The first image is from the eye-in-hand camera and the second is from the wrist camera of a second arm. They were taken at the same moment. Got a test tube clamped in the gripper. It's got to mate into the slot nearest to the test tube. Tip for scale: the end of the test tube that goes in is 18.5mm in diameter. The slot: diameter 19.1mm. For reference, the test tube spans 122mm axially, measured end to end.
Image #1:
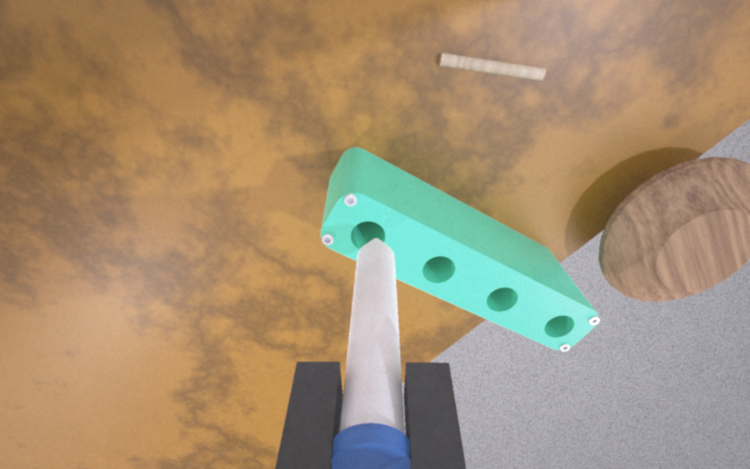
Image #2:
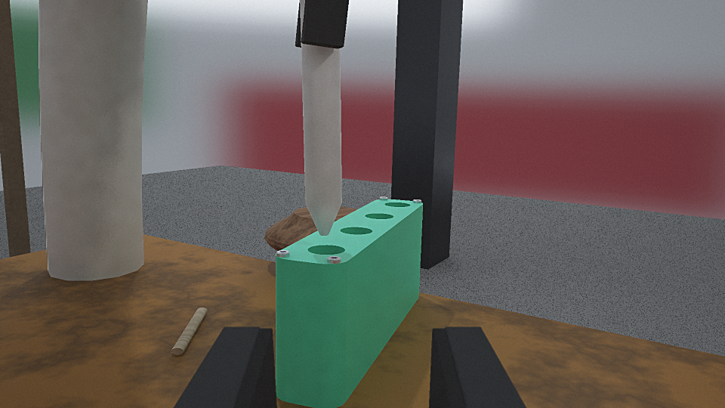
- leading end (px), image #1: (376, 242)
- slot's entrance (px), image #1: (368, 236)
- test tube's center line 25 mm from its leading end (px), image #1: (375, 267)
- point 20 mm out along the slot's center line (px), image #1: (368, 256)
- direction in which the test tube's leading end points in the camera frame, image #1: [0.01, -0.47, 0.88]
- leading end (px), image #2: (324, 234)
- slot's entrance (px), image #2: (326, 249)
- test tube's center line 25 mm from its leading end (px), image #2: (323, 186)
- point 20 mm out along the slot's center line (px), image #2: (326, 211)
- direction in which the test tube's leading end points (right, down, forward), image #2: [0.00, 0.97, 0.23]
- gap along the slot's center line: 6.9 mm
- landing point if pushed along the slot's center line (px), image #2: (324, 247)
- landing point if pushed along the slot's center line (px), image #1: (375, 235)
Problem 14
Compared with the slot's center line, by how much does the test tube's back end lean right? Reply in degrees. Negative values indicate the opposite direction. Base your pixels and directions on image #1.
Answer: -2.5
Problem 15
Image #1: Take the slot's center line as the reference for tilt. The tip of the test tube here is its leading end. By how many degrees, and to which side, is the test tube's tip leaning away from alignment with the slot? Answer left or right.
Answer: 2.5 degrees, right
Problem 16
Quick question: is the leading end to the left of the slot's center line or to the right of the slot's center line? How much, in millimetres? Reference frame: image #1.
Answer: right, 4.2 mm
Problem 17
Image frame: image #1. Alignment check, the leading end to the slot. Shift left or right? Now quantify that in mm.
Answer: left, 4.2 mm
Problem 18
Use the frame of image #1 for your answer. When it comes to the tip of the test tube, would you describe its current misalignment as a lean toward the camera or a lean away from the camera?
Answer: Away
